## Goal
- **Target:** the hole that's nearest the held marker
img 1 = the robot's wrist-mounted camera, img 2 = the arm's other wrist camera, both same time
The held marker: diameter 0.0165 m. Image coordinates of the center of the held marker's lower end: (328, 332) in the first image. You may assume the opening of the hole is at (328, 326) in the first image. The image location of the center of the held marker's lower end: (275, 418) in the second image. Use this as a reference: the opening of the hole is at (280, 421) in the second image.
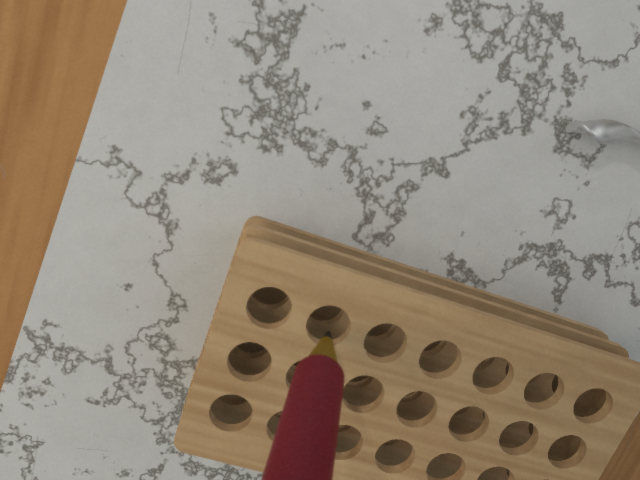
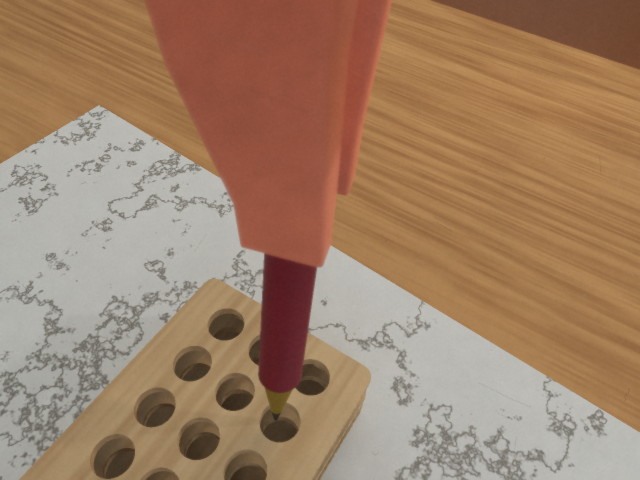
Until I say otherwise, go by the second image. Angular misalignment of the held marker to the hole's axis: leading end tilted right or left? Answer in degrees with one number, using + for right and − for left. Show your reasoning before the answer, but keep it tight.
Leading end at (275, 418)
50 mm back along its center line: (282, 346)
If it were straight, that would be at (273, 367)
The difference has a component of 9.5 px right
At about 2.85 px/mm, that's 9.5 / 2.85 = 3.3 mm
Its rear end leans asin(3.3 / 50) = 4° that way, so its leading end points left
Answer: -4
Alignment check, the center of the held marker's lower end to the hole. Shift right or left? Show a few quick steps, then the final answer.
Leading end at (275, 418), hole at (280, 421)
Gap along the axis ≈ 1.9 mm
Pushed straight in, it lands at (275, 420)
Its miss has a component of 4.3 px left
Scale that way ≈ 2.38 px/mm
Offset = 4.3 / 2.38 = 1.8 mm
Answer: Right
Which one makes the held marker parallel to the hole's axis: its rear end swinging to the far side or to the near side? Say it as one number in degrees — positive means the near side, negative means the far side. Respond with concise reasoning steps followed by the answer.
Leading end at (275, 418)
50 mm back along its center line: (282, 346)
If it were straight, that would be at (273, 367)
The difference has a component of 22.3 px to the far side
At about 2.62 px/mm, that's 22.3 / 2.62 = 8.5 mm
Its rear end leans asin(8.5 / 50) = 10° that way, so its leading end points to the near side
Answer: 10
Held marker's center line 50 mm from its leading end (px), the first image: (312, 408)
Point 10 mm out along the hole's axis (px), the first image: (330, 338)
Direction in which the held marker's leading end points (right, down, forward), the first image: [0.11, -0.27, 0.96]
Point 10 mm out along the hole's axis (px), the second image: (279, 413)
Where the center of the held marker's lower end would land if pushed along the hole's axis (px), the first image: (328, 330)
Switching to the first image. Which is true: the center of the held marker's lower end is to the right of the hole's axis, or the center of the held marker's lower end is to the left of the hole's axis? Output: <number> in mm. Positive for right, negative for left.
-0.4
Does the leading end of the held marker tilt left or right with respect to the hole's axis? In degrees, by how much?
Right, 10°
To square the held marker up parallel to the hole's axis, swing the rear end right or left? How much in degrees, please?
Right, 10°
